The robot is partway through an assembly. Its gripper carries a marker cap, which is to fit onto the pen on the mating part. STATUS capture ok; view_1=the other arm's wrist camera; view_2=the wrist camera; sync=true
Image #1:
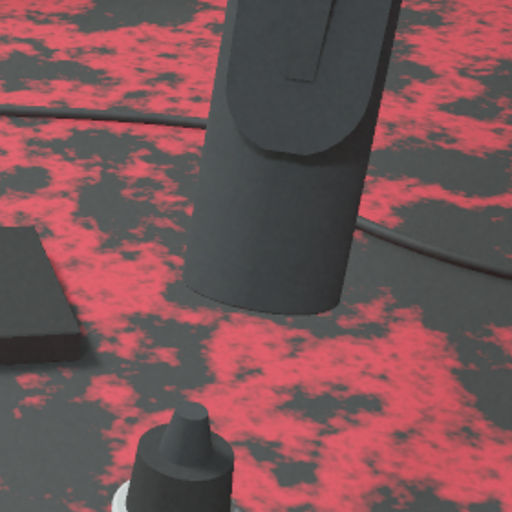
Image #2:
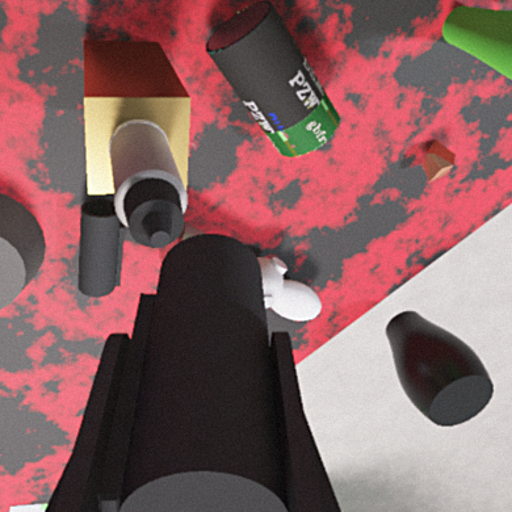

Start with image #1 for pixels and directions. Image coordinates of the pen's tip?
(192, 410)
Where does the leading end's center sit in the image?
(259, 290)
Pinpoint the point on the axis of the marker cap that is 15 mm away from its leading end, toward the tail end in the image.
(281, 169)
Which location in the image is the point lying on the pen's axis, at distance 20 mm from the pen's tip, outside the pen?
(211, 282)
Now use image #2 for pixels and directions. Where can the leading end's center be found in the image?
(210, 275)
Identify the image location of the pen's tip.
(160, 239)
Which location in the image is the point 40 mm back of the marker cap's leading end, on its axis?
(204, 480)
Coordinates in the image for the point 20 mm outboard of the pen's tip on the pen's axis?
(173, 294)
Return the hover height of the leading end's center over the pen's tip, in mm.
24 mm
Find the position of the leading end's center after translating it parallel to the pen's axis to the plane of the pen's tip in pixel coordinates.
(188, 212)
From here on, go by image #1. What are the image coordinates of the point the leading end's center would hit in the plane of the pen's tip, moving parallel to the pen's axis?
(232, 447)
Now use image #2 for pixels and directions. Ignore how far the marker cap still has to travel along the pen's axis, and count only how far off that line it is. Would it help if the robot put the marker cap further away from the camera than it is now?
Yes
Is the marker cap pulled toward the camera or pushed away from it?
pulled
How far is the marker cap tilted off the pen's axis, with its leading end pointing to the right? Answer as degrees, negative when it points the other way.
13
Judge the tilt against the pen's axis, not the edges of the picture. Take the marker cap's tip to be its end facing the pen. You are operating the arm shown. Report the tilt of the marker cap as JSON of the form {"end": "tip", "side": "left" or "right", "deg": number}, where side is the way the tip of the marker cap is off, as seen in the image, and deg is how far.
{"end": "tip", "side": "right", "deg": 13}
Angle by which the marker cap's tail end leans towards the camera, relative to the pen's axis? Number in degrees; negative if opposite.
3
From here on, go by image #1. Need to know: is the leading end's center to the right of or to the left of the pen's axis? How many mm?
right, 6 mm
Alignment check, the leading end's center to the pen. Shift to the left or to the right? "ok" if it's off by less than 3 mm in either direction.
left
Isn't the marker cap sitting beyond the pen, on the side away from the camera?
No
